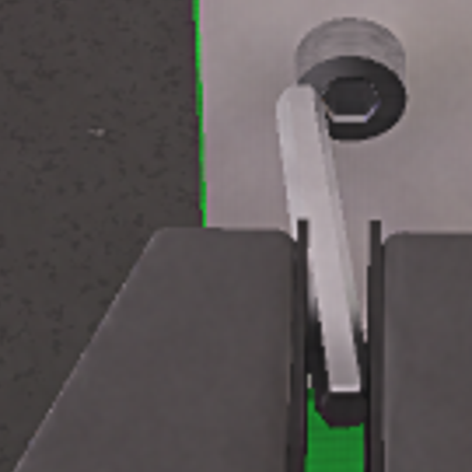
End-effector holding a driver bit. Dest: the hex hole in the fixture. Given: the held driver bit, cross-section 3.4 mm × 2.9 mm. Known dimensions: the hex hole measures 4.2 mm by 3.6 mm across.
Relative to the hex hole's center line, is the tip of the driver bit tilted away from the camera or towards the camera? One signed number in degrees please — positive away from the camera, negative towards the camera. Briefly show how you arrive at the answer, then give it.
If it were straight, the driver bit would be seen about 42° from end-on
It's seen about 33° from end-on
Its tail end leans 42 - 33 = 9° towards the camera, so its tip points away from the camera
Final answer: 9
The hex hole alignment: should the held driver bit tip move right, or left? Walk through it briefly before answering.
Tip at (299, 102), hex hole at (350, 99)
Gap along the axis ≈ 0.4 mm
Pushed straight in, it lands at (299, 98)
Its miss has a component of 51.0 px left
Scale that way ≈ 14.29 px/mm
Offset = 51.0 / 14.29 = 3.6 mm
Final answer: right
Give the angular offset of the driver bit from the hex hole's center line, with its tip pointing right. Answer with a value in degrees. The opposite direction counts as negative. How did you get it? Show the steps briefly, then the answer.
Tip at (299, 102)
30 mm back along its center line: (344, 401)
If it were straight, that would be at (282, 463)
The difference has a component of 59.9 px right
At about 17.98 px/mm, that's 59.9 / 17.98 = 3.3 mm
Its tail end leans asin(3.3 / 30) = 6° that way, so its tip points left
Final answer: -6
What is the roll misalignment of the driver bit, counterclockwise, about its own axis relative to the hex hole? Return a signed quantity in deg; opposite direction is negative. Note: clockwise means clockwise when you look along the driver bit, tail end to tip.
0
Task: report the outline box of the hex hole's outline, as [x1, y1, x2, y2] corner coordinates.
[321, 79, 378, 119]
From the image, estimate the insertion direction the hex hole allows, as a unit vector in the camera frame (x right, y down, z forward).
[0.02, -0.53, 0.85]
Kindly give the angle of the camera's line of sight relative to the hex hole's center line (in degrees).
42
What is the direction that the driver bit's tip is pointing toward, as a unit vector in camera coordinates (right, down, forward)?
[-0.10, -0.39, 0.92]
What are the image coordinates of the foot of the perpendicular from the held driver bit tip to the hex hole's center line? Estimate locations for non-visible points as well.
(350, 103)
